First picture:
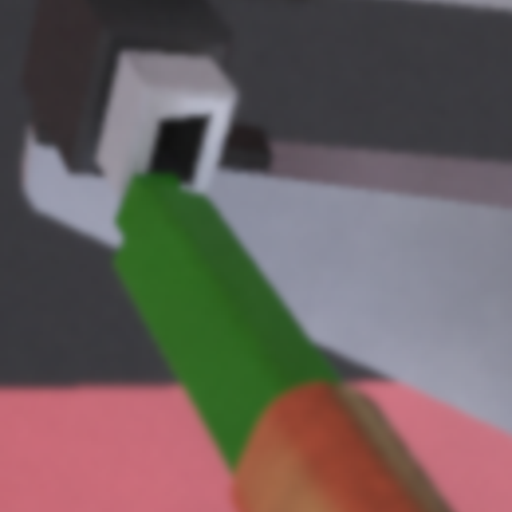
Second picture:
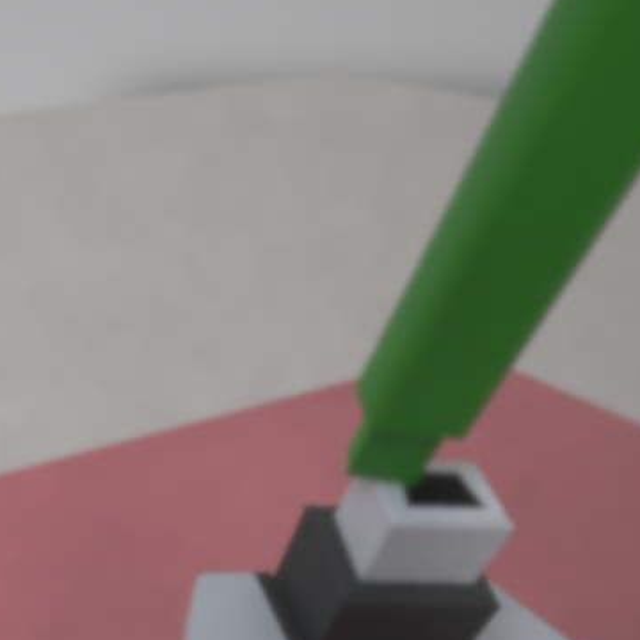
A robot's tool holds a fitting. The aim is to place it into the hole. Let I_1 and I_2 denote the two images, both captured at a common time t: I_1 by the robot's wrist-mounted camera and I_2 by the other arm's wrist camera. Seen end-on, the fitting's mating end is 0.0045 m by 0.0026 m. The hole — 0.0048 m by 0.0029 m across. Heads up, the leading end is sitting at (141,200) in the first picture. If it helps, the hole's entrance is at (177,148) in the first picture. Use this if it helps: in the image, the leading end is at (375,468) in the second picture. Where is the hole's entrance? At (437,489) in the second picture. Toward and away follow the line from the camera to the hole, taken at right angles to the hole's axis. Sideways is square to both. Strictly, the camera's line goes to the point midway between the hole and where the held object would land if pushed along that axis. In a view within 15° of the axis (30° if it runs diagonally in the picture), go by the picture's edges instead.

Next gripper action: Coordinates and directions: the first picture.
Tilt the fitting's tail end 3° away from the camera, pivoting on its leading end. Twist it 9° counterclockwise, as seen from its tail end. Shift the fitting 0.0035 m right and 0.0018 m toward the camera. Then push it straight in.
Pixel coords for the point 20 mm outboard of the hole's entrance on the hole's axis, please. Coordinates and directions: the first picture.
(275,301)
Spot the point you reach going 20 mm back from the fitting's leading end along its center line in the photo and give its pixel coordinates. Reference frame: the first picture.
(231,341)
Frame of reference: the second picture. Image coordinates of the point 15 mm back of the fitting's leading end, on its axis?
(485,280)
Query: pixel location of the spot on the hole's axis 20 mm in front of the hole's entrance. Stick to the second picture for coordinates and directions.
(600,221)
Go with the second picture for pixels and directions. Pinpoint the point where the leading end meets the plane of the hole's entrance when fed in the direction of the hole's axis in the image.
(373,470)
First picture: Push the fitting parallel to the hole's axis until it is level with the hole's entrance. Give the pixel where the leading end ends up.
(140,199)
